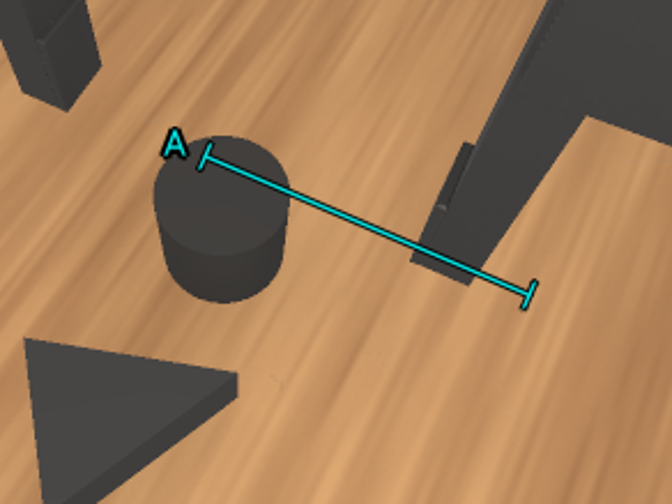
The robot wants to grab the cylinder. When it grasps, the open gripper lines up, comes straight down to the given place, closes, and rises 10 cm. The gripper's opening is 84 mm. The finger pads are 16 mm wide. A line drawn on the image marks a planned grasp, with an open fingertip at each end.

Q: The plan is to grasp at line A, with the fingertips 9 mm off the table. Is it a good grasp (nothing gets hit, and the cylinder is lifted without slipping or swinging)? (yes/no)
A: no
